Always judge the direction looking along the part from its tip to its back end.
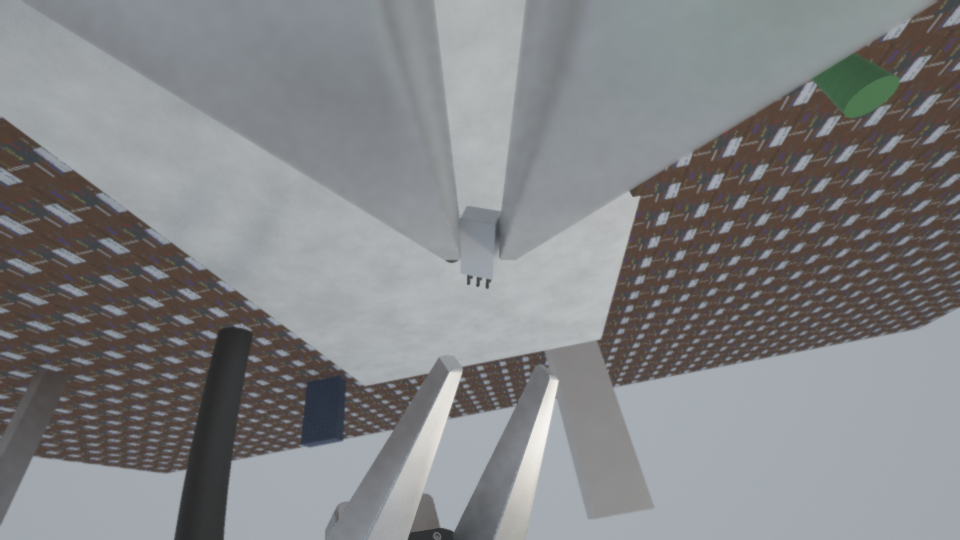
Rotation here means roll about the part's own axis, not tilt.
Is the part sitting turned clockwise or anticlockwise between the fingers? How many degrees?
anticlockwise, 15°
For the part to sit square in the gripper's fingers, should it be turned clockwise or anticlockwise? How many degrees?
clockwise, 15°
